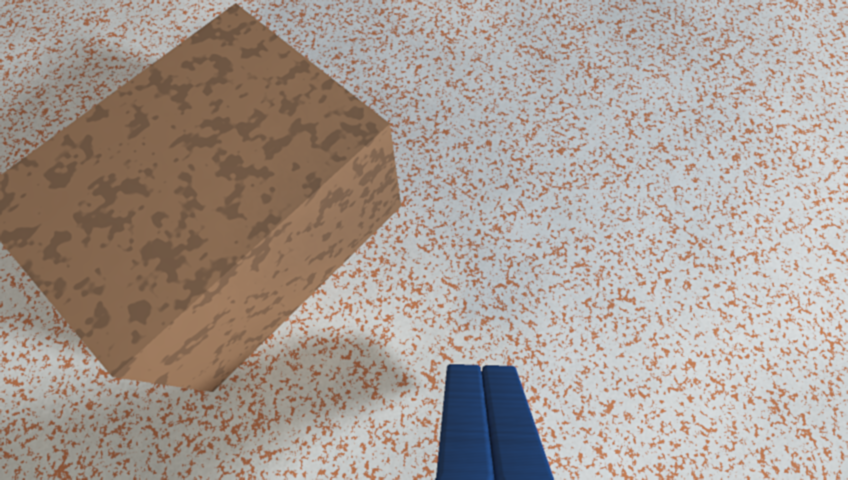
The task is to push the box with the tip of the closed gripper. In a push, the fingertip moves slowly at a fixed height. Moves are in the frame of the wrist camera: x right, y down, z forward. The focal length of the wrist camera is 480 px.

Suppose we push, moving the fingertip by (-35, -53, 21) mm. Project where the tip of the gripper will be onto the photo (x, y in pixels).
(329, 151)

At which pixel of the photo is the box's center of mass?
(223, 203)

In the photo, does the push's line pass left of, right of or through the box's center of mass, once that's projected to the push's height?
Right of it

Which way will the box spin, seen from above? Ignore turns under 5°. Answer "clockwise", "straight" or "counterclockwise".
counterclockwise

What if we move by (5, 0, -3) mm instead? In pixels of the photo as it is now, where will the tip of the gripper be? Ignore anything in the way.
(506, 392)

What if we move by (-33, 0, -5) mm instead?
(315, 396)

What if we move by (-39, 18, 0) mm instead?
(294, 475)
